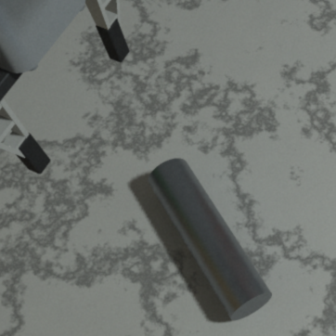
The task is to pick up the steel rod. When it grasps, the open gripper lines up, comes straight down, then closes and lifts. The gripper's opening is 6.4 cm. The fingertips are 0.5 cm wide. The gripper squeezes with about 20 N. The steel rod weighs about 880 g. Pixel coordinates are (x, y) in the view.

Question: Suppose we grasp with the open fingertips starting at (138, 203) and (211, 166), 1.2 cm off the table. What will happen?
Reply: It swings in the fingers, since they grip too far from its center of mass.
